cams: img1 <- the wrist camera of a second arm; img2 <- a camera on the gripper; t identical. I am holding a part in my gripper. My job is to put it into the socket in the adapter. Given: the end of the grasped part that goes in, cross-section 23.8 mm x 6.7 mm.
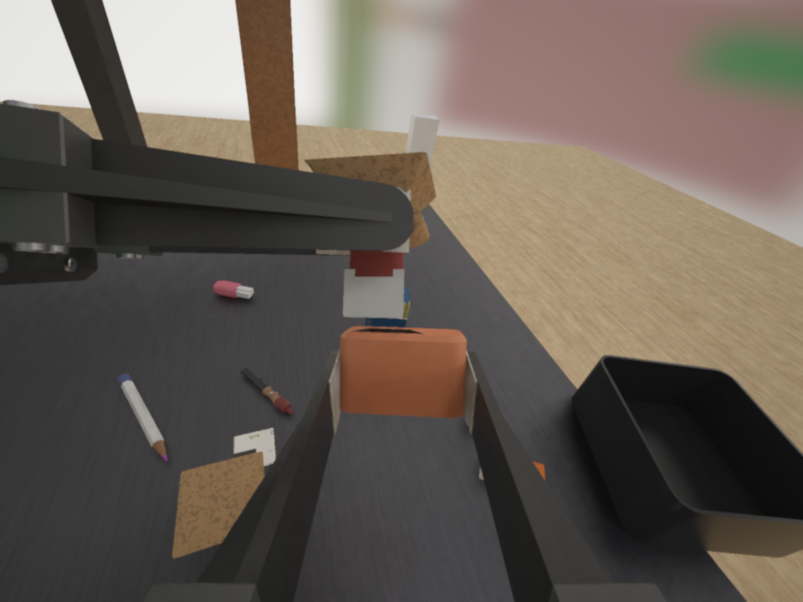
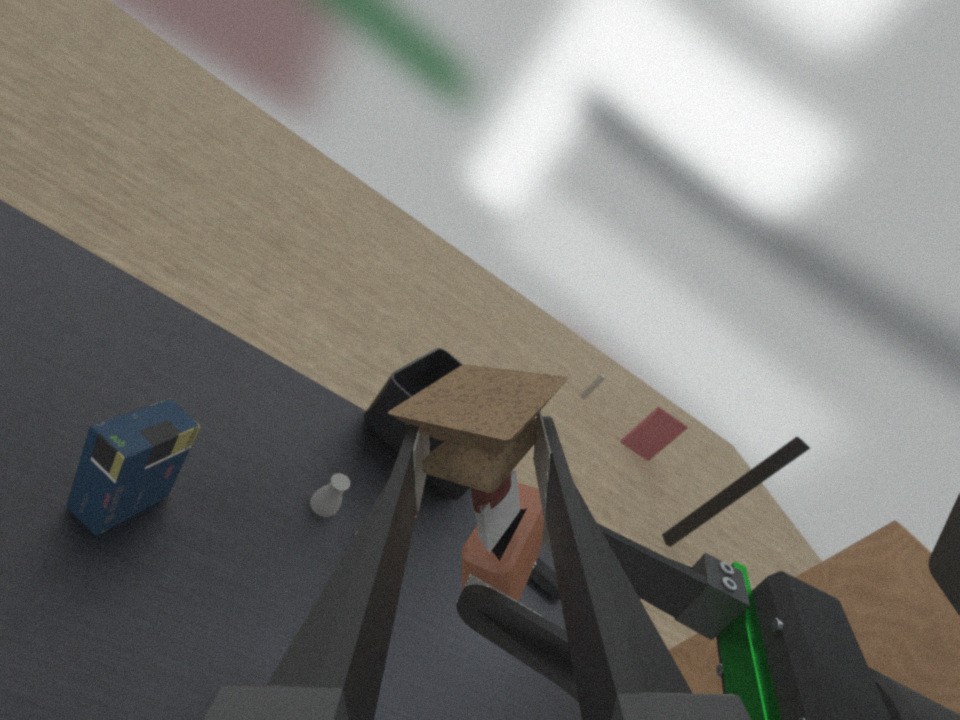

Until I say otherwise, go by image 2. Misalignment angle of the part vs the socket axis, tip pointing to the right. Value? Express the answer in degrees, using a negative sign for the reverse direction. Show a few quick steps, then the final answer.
Tip at [497, 528]
50 mm back along its center line: [483, 406]
If it were straight, that would be at [502, 409]
The difference has a component of 19.4 px to the left
At about 3.09 px/mm, that's 19.4 / 3.09 = 6.3 mm
Its back end leans asin(6.3 / 50) = 7° that way, so its tip points to the right
=> 7
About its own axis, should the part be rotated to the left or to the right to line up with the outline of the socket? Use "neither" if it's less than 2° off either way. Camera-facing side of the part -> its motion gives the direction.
Right
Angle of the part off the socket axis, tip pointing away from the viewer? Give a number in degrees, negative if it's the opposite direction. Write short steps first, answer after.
Tip at [497, 528]
50 mm back along its center line: [483, 406]
If it were straight, that would be at [502, 409]
The difference has a component of 2.9 px away from the viewer
At about 1.53 px/mm, that's 2.9 / 1.53 = 1.9 mm
Its back end leans asin(1.9 / 50) = 2° that way, so its tip points toward the viewer
=> -2
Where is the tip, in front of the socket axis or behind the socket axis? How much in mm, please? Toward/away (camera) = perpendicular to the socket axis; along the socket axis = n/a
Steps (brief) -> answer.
Image 2: tip at [497, 528], socket at [503, 528]
Image 1: tip at [374, 317], socket at [388, 330]
Let g be the gap along the axis, d the offset away from image 2's camera, and s the offset to the right in image 2
s ≈ -2.1 mm
In image 2 it looks -0.1 mm out along the axis: 0.71 g + 0.71 d + 0.01 s = -0.1
In image 1 it looks -5.5 mm across the axis (right is positive): 0.97 d + 0.26 s = -5.5
Solving: g = 5.0 mm, d = -5.1 mm
=> In front, 5.1 mm
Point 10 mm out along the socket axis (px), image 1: [389, 305]
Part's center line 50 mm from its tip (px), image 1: [378, 192]
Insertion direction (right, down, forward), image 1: [-0.02, 1.00, 0.08]
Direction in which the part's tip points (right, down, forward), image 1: [-0.02, 1.00, -0.05]
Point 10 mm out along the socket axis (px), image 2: [504, 508]
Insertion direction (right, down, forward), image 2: [-0.01, 0.92, 0.39]
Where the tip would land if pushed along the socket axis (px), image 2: [497, 538]
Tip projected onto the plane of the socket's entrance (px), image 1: [374, 330]
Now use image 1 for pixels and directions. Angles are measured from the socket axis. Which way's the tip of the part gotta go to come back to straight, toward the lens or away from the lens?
Away
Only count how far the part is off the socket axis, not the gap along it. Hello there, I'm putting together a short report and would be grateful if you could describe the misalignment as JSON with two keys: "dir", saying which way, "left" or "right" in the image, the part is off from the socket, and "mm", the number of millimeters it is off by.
{"dir": "left", "mm": 5.5}
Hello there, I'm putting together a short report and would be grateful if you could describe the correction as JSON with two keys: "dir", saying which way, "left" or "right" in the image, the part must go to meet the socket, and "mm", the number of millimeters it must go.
{"dir": "right", "mm": 5.5}
